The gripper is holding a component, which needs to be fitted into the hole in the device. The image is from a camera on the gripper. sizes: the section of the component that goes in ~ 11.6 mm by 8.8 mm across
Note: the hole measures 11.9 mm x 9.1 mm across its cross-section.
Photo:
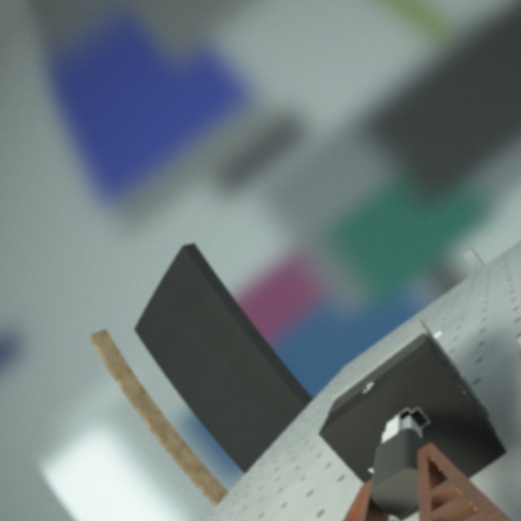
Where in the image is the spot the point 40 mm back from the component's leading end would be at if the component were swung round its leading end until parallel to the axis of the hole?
(401, 492)
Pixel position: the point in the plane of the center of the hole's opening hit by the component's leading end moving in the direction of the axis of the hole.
(402, 419)
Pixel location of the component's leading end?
(401, 431)
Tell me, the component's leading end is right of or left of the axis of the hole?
Left
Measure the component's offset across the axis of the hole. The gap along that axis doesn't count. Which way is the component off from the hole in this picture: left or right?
left
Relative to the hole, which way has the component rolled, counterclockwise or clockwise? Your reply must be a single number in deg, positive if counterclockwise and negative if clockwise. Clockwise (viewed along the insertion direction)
-2
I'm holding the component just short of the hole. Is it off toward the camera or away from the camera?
It's off toward the camera.
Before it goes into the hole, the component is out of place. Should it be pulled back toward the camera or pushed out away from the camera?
Pushed out
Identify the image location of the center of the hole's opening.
(410, 424)
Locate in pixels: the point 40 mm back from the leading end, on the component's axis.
(401, 492)
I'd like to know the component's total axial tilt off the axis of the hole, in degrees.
0°
